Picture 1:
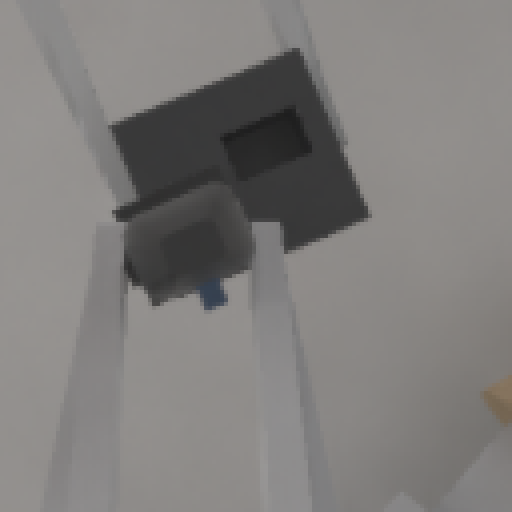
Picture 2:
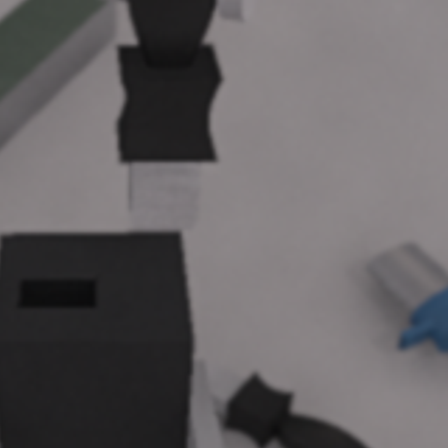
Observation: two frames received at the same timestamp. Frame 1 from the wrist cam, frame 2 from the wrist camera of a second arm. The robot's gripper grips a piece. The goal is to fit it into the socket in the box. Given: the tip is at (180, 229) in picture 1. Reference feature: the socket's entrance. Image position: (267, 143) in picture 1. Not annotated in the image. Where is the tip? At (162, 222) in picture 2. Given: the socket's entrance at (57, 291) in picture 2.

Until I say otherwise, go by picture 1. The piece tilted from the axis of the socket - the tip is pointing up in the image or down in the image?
up
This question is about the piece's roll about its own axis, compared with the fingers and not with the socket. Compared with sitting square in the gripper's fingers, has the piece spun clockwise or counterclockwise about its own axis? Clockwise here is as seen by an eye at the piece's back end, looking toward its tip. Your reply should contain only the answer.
counterclockwise
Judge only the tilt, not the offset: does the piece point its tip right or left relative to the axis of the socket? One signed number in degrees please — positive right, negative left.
-1
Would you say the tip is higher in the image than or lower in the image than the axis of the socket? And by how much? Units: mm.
12.9 mm lower
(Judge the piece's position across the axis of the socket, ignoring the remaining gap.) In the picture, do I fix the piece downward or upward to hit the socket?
Fix it upward in the picture.
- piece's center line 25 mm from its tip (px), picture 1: (185, 235)
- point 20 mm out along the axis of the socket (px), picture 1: (274, 128)
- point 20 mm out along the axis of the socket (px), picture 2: (53, 186)
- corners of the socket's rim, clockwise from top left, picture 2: (20, 277), (94, 276), (95, 306), (18, 307)
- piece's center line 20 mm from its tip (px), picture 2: (166, 107)
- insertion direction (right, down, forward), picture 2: [0.01, 0.78, 0.62]
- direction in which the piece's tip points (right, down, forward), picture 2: [0.01, 0.83, 0.56]
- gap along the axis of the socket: 8.1 mm
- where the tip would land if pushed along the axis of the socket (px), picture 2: (160, 262)
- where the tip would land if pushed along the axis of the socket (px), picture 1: (181, 232)
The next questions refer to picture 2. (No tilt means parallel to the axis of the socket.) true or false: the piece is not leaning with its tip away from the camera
true
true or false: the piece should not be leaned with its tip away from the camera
false
